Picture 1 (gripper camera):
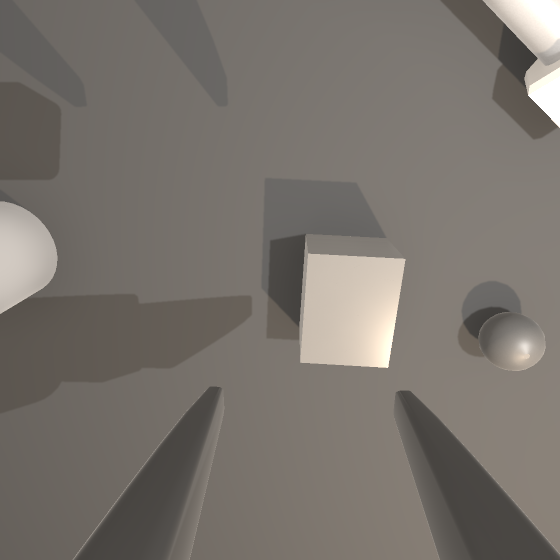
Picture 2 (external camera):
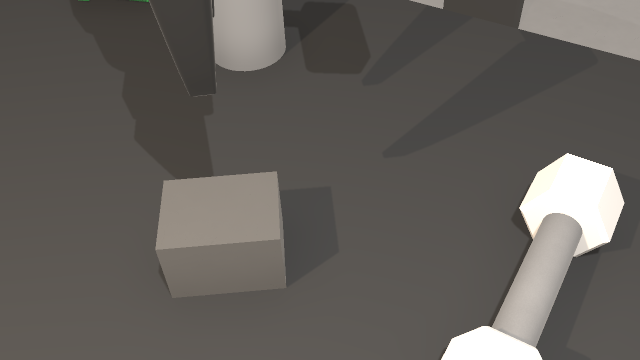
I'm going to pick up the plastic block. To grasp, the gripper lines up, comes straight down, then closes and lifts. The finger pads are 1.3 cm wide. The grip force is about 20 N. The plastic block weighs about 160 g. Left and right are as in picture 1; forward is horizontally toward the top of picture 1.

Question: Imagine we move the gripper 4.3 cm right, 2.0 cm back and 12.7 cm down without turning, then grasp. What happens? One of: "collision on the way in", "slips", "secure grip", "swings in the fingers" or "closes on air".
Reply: collision on the way in

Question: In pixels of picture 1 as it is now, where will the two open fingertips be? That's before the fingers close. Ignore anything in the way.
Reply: (319, 310) and (411, 311)

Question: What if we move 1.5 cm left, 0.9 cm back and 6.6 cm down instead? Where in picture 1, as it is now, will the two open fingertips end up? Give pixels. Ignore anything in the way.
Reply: (218, 336) and (335, 338)

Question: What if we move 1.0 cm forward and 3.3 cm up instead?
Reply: (202, 442) and (426, 447)

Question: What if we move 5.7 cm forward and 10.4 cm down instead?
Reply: (249, 202) and (360, 203)

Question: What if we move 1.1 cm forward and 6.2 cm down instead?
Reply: (243, 304) and (367, 306)
